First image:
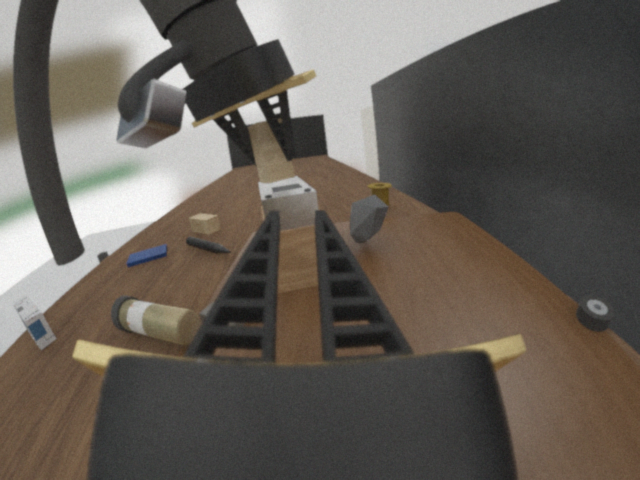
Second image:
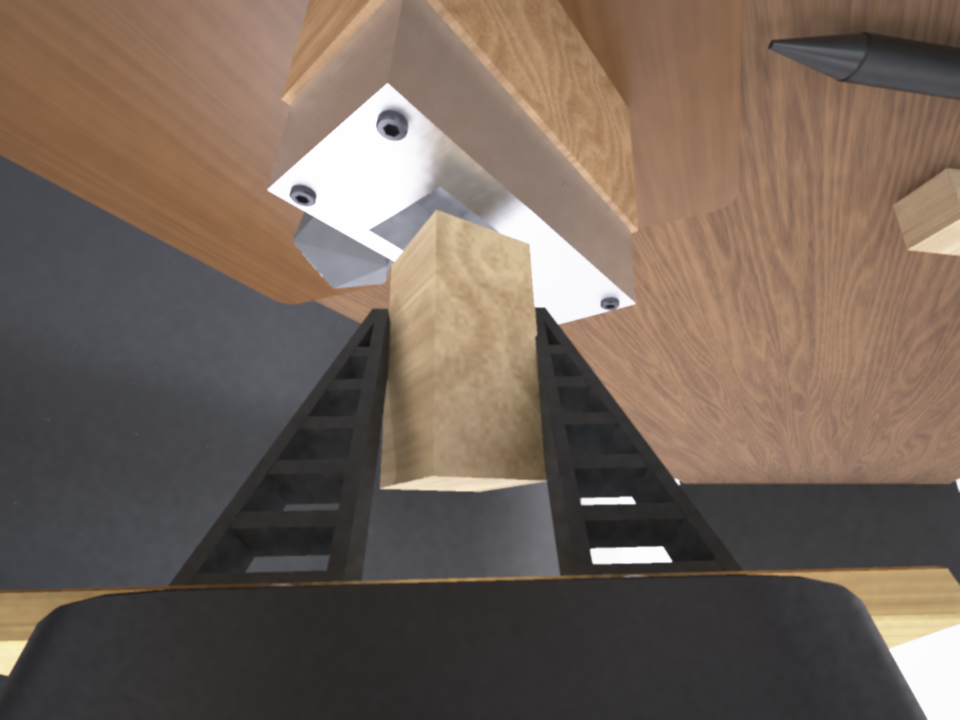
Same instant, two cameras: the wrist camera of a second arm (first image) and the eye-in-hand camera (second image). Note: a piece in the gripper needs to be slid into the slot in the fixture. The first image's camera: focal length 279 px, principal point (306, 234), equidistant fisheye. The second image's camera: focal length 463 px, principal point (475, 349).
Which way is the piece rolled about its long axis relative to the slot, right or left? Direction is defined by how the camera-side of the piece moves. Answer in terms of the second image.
Left
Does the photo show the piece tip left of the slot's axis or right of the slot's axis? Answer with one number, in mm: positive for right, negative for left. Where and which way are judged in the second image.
+4.5
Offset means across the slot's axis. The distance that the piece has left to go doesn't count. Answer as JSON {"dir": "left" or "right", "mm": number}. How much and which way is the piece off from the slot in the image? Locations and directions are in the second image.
{"dir": "right", "mm": 4.5}
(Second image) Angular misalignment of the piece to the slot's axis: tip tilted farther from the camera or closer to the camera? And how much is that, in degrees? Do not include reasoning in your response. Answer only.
1 deg farther
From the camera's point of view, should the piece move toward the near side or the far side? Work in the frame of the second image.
Toward the far side.
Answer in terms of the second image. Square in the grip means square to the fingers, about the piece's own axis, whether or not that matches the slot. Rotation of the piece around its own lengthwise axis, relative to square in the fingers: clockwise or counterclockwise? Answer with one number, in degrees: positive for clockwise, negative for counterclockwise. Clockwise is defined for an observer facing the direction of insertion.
+30
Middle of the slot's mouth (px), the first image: (286, 187)
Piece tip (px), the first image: (277, 180)
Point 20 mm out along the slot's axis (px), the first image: (283, 164)
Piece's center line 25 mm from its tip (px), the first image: (270, 151)
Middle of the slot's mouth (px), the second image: (440, 236)
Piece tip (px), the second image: (458, 254)
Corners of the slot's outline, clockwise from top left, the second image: (367, 229), (440, 186), (513, 242), (441, 273)
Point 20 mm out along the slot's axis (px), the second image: (433, 311)
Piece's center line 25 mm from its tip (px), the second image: (459, 358)
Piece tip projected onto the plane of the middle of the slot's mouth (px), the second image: (461, 225)
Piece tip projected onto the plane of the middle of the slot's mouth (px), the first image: (278, 188)
